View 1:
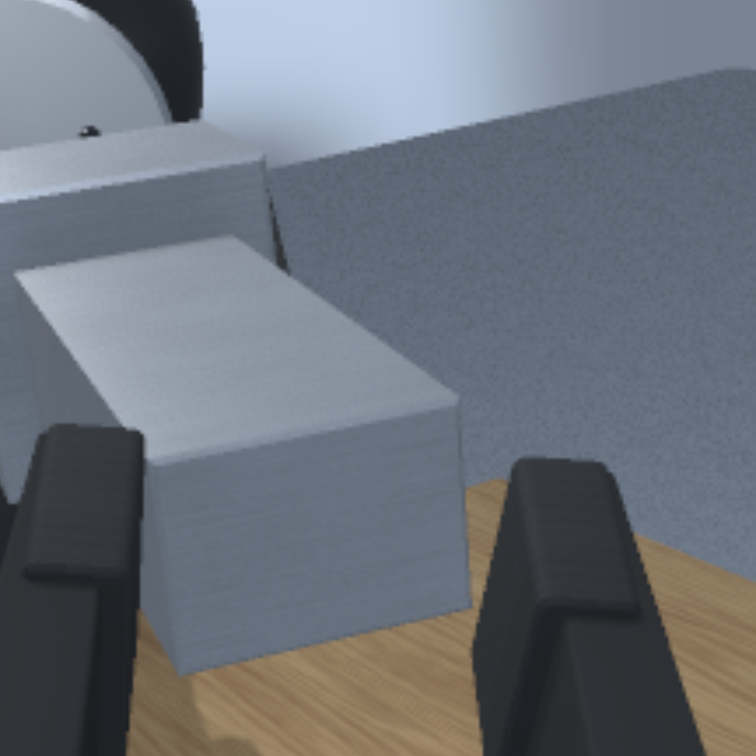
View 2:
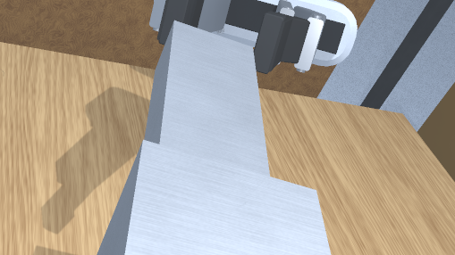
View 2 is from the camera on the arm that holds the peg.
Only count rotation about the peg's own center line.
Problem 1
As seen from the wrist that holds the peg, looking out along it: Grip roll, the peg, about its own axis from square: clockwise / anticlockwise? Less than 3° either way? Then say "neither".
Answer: Clockwise

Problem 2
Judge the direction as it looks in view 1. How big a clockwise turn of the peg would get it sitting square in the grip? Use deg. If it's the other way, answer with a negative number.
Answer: 20
